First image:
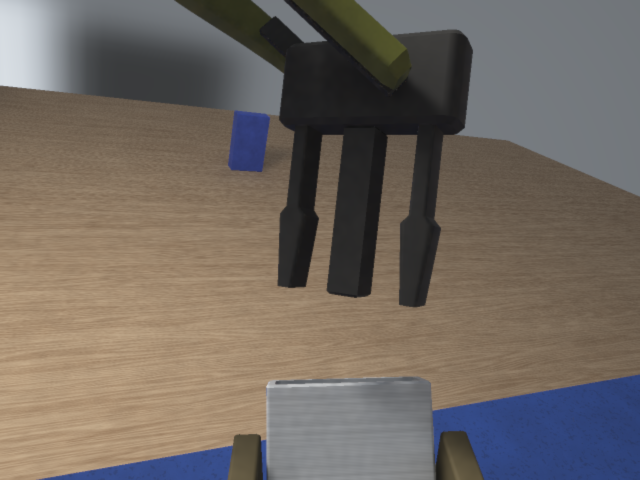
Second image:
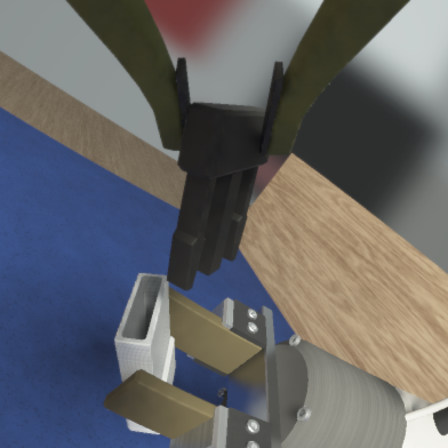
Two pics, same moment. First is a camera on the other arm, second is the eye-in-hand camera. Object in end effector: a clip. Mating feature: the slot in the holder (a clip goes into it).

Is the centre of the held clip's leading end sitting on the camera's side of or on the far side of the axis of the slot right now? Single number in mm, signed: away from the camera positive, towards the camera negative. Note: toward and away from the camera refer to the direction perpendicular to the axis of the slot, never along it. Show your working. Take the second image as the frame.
The second image: tip at [203, 268], slot at [143, 304]
The first image: tip at [348, 295], slot at [346, 380]
Let g be the gap along the axis, d the offset away from the second image's camera, and s the offset to the right in the second image
s ≈ 17.2 mm
In the second image it looks 8.4 mm out along the axis: 0.75 g + 0.66 d - 0.07 s = 8.4
In the first image it looks 0.8 mm across the axis (right is positive): 0.97 d + 0.26 s = 0.8
Solving: g = 16.1 mm, d = -3.8 mm
So: -3.8
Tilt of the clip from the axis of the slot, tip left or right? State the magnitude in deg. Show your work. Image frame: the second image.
Tip at [203, 268]
30 mm back along its center line: [228, 162]
If it were straight, that would be at [207, 164]
The difference has a component of 22.4 px right
At about 4.17 px/mm, that's 22.4 / 4.17 = 5.4 mm
Its rear end leans asin(5.4 / 30) = 10° that way, so its tip points left
So: left, 10°
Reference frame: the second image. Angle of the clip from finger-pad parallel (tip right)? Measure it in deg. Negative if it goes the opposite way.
-9
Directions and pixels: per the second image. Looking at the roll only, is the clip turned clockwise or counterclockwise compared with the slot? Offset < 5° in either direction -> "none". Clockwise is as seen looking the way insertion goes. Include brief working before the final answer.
Across its tip, its midline runs from [194, 264] to [214, 273]
Matched to the slot, that would run from [192, 266] to [215, 271]
So it's rolled about 29° clockwise
So: clockwise
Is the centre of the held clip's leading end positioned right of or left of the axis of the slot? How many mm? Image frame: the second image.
right, 17.2 mm
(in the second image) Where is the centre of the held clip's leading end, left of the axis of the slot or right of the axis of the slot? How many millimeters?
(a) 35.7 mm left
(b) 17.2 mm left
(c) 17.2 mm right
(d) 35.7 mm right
c
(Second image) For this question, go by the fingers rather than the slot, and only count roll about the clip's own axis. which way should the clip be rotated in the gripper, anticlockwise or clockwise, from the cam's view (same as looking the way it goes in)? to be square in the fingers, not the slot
anticlockwise
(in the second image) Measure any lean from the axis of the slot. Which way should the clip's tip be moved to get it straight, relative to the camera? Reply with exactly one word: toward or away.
away
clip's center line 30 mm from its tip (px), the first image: [367, 123]
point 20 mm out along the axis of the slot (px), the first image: [343, 281]
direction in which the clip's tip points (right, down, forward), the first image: [-0.11, 0.99, -0.01]
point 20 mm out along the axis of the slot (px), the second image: [139, 250]
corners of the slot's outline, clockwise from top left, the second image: [142, 275], [162, 277], [145, 340], [120, 337]
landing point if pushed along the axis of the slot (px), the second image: [202, 312]
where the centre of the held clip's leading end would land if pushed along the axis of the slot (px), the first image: [351, 392]
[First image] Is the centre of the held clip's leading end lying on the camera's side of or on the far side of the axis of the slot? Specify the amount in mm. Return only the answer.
camera's side, 17.6 mm
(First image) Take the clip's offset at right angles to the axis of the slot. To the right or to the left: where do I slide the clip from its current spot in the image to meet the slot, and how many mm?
To the left, 0.8 mm
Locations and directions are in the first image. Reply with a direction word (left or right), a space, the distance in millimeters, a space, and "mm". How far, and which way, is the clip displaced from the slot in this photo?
right 0.8 mm
